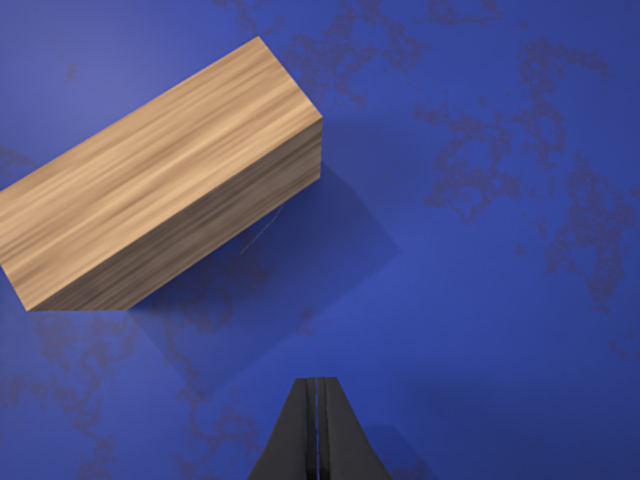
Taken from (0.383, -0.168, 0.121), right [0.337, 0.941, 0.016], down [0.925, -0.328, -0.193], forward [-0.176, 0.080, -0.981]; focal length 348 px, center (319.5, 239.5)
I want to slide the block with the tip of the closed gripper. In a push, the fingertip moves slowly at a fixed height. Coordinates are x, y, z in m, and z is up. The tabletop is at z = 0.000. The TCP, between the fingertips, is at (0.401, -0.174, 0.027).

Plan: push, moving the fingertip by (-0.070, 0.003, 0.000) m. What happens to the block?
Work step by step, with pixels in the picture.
The push goes from (316, 384) to (245, 140).
In the picture, it goes mostly up.
The center of mass is at (183, 190). Projected to the push's height, it's at (175, 182).
The push's line passes right of the center of mass.
Pushing up, right of the center of mass, turns it counterclockwise.
Answer: It slides, and turns counterclockwise by about 25° (seen from above).
